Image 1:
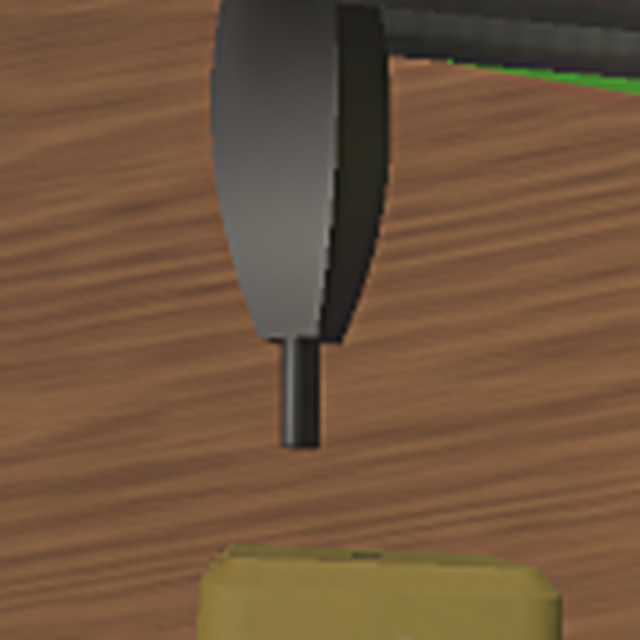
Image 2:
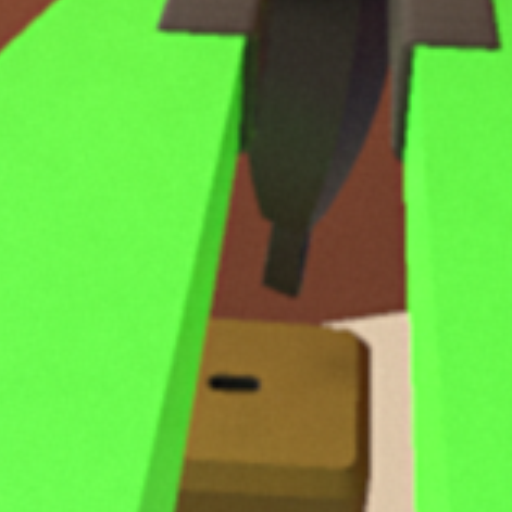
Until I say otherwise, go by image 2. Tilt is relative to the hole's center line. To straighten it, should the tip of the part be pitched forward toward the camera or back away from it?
The tip should be pitched back away from the camera.

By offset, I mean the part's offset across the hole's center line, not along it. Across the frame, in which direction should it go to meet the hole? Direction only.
left

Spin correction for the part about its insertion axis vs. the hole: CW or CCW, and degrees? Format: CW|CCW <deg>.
CCW 26

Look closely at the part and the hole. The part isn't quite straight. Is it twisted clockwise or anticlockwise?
clockwise

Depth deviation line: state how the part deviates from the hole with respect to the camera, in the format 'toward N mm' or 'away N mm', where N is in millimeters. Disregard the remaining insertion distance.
away 5 mm

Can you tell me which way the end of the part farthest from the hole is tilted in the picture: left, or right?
Right

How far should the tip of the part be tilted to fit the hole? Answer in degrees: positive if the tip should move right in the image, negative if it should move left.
+4°
